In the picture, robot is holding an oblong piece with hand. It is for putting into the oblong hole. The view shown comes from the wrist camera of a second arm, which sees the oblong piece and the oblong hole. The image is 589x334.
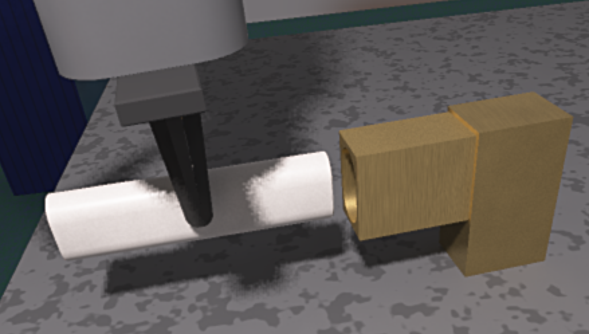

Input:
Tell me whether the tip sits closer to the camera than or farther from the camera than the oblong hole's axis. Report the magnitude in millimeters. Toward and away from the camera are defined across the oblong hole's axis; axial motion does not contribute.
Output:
Unclear from this view: somewhere between 1.0 mm closer and 9.0 mm farther. I'd look again from closer, or from another side.
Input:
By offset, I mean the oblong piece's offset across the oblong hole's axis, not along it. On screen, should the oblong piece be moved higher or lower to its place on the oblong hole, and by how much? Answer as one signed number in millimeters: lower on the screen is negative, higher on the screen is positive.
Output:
-1.7 mm
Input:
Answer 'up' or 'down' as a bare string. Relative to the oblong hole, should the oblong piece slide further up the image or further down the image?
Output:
down
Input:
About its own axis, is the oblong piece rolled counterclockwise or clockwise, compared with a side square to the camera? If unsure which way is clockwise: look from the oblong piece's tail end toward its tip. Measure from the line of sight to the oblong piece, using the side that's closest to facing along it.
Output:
Clockwise
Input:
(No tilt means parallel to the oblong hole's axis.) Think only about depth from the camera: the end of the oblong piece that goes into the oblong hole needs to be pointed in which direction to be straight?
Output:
Away from the camera
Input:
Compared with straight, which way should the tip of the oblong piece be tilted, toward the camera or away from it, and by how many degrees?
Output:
Away from the camera, 2°
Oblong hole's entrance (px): (349, 185)
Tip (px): (328, 185)
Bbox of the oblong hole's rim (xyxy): [341, 147, 356, 222]
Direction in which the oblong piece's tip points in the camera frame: [0.98, -0.17, 0.09]
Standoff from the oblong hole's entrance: 7.9 mm
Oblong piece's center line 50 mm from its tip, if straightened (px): (201, 207)
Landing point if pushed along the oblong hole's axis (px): (348, 181)
